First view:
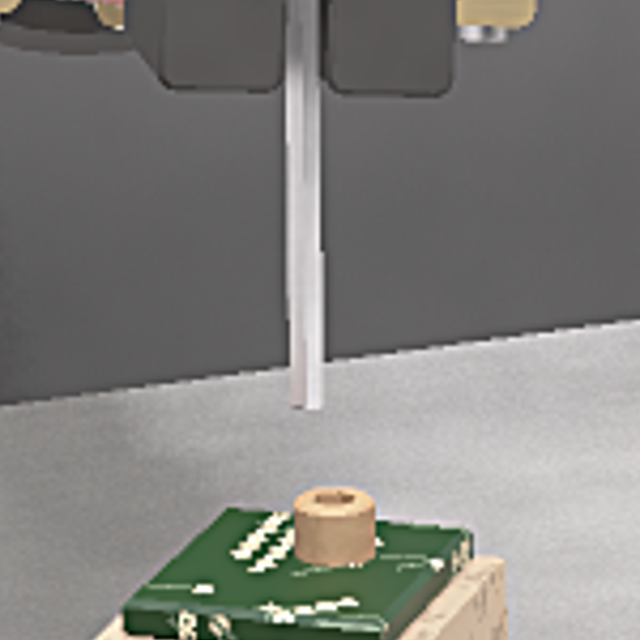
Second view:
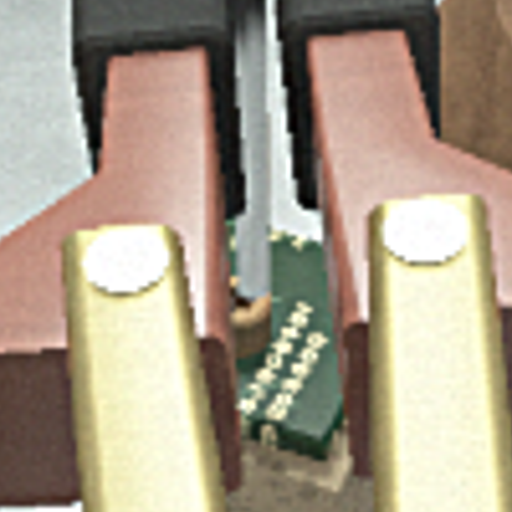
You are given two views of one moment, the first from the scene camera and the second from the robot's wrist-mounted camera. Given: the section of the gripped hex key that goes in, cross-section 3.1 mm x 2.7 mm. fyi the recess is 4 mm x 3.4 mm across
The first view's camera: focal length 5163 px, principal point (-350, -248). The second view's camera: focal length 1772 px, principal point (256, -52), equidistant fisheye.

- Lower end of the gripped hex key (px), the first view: (306, 406)
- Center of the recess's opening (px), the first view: (333, 498)
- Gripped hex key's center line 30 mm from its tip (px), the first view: (301, 54)
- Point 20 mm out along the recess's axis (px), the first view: (324, 265)
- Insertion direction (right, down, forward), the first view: [0.06, 0.98, 0.17]
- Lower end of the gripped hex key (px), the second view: (253, 289)
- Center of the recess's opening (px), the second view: (236, 297)
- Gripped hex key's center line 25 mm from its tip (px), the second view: (249, 74)
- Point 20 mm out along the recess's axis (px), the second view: (238, 135)
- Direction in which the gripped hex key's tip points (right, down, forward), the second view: [0.01, 0.82, 0.58]
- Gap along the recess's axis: 6.4 mm
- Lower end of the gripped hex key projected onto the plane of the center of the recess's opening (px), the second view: (252, 338)
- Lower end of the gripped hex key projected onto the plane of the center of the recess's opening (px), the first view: (309, 479)
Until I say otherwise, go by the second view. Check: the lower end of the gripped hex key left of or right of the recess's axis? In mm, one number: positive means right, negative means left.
1.6
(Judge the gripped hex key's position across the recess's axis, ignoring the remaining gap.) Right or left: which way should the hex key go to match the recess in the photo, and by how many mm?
Left, 1.6 mm
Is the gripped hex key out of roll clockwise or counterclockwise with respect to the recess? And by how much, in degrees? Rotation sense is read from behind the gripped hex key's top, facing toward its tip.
Can't tell exactly from this view: probably between 4° clockwise and 47° counterclockwise. A closer look or another angle would help.
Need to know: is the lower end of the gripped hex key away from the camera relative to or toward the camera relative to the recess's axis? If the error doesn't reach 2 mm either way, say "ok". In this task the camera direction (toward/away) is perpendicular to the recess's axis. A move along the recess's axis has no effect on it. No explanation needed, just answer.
Toward
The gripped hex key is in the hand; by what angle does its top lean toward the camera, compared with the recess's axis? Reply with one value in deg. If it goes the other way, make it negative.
2
